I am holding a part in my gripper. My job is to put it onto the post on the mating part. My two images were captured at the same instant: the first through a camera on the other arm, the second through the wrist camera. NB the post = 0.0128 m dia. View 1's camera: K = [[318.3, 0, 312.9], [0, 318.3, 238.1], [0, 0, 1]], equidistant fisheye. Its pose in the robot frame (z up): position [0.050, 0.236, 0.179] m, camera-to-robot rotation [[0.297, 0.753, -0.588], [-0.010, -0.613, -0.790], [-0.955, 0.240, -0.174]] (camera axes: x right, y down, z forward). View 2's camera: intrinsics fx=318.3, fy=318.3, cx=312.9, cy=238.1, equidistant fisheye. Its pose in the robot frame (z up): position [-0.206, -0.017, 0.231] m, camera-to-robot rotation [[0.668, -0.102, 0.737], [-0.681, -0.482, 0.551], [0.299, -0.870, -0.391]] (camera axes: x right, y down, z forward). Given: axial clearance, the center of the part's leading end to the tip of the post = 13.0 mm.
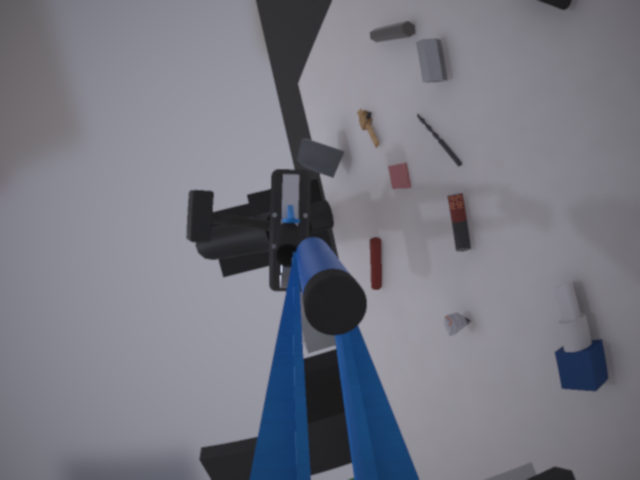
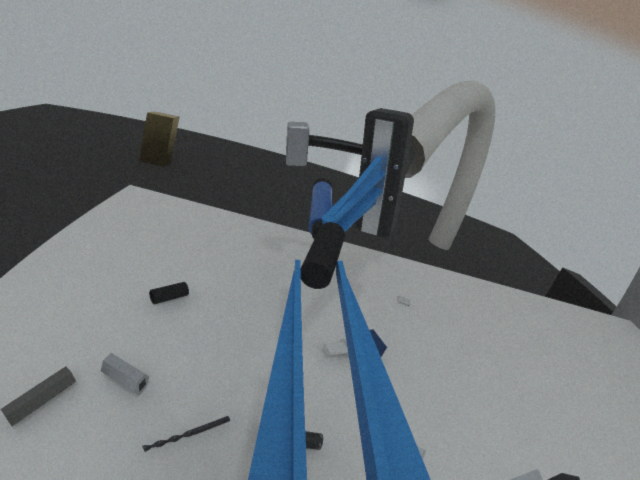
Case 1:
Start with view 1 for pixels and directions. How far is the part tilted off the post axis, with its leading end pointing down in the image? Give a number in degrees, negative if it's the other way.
12

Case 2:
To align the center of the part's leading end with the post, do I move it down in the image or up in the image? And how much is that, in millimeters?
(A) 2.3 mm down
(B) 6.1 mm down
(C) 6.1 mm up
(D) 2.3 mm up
C

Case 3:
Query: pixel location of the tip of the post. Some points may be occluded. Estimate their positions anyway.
(310, 248)

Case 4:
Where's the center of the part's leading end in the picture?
(288, 255)

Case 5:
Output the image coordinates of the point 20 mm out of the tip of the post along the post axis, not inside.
(308, 243)

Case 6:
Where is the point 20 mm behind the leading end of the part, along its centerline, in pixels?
(288, 243)

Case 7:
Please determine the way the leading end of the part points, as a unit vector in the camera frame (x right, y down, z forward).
[0.06, 0.34, -0.94]

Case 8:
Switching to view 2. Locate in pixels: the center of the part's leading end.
(331, 233)

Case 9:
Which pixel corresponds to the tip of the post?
(320, 239)

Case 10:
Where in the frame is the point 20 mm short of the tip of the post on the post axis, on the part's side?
(319, 256)

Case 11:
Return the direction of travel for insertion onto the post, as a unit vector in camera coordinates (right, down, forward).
[0.04, -0.52, 0.86]

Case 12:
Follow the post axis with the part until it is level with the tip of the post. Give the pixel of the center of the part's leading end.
(331, 223)

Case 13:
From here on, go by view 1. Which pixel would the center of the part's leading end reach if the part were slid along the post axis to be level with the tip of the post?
(288, 259)

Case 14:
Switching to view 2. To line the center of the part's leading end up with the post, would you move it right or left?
Left

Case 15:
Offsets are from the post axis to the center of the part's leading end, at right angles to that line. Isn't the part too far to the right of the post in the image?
Yes

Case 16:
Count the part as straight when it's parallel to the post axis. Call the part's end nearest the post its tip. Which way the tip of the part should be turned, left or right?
It should be turned to the left.

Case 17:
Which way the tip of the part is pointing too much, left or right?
It points too much to the right.
